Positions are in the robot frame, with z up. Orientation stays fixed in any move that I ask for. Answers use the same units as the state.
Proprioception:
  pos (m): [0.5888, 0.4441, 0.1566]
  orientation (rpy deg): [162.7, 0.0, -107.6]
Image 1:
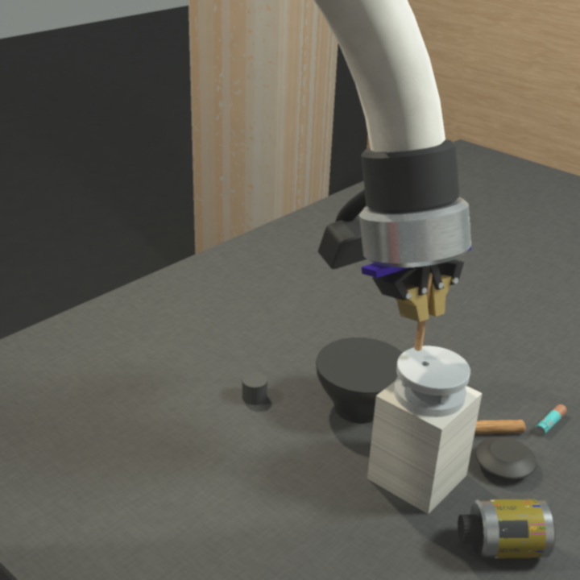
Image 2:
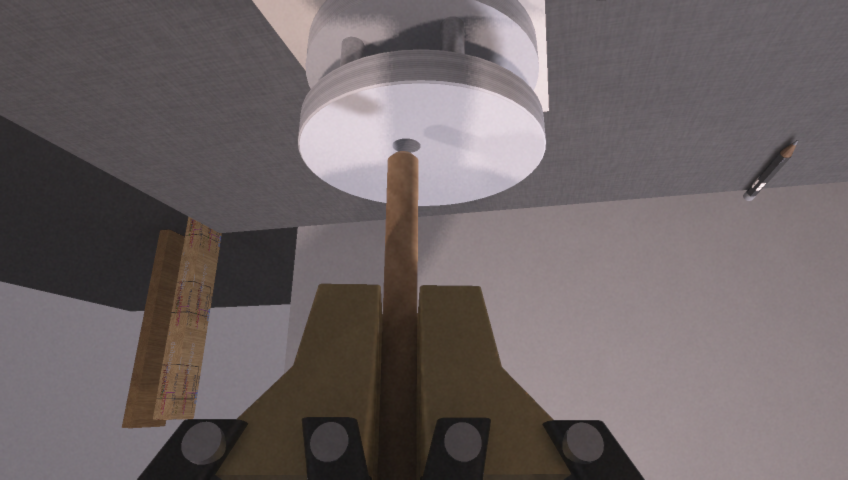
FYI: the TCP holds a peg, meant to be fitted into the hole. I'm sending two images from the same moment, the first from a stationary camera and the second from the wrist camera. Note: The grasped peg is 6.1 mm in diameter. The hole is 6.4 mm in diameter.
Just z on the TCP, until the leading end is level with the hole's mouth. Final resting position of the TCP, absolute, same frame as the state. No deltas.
[0.5888, 0.4441, 0.1486]
